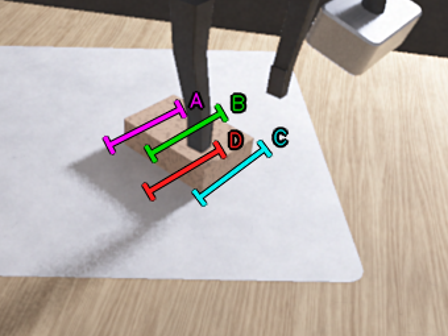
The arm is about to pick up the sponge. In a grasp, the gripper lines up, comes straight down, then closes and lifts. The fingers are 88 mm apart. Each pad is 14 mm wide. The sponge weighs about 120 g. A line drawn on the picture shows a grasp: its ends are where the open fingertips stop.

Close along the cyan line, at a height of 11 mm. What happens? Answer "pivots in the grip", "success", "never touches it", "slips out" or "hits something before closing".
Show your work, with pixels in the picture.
Open fingertips: (199, 197) and (264, 148)
Way in: clear.
The fingers overlap it by 15 mm from their tips.
They meet a corner or a slope.
That's too steep for friction to hold.
Answer: slips out
